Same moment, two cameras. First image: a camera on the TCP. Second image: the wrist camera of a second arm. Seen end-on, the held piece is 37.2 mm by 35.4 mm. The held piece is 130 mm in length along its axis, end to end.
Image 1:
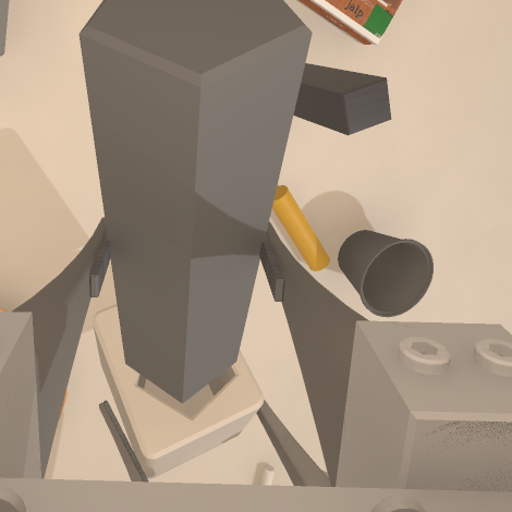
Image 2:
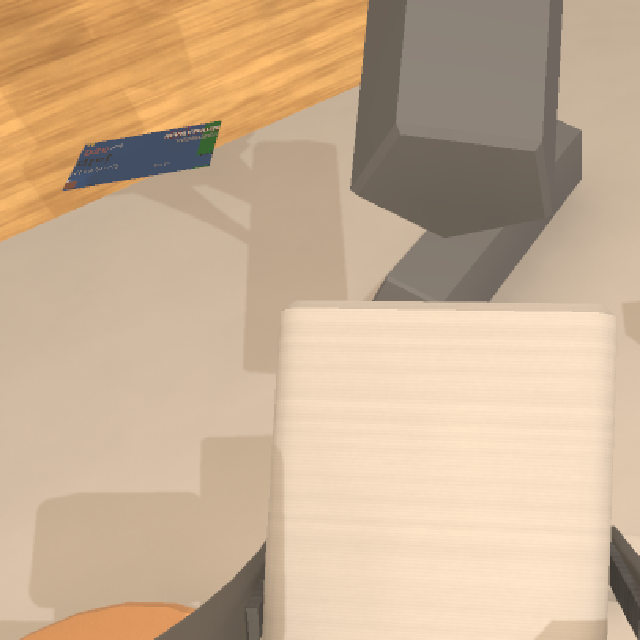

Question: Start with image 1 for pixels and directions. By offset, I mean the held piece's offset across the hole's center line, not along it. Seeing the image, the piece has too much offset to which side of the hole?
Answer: The left
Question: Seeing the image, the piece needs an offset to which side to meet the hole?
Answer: The right
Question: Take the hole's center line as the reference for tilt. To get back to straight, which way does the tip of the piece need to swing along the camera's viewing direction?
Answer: Away from the camera
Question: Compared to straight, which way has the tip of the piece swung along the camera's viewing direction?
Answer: Toward the camera
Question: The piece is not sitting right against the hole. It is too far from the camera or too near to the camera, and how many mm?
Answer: Too near to the camera, by 3.0 mm.
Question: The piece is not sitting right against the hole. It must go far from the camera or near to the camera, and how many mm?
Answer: Far from the camera, by 3.0 mm.
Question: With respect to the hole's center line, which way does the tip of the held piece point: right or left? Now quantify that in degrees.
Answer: Right, 3.7°
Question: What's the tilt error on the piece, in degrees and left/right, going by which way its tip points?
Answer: 3.7° right
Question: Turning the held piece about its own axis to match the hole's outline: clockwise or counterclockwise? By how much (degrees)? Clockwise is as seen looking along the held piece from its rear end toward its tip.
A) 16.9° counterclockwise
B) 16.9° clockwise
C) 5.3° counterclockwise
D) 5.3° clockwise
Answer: C
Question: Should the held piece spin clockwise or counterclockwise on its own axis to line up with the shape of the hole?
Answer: Counterclockwise
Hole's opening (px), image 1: [185, 363]
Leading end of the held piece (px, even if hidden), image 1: [180, 347]
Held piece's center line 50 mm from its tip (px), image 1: [183, 268]
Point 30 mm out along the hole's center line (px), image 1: [191, 336]
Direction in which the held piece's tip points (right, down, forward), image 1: [-0.01, 0.66, 0.76]
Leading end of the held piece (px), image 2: [456, 191]
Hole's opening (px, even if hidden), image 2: [473, 340]
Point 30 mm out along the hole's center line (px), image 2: [480, 170]
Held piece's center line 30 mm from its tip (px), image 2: [467, 38]
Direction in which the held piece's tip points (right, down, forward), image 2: [-0.07, 0.98, -0.18]
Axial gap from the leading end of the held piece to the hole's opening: 26.1 mm
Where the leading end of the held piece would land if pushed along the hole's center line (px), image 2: [449, 339]
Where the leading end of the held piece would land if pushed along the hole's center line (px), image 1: [176, 369]
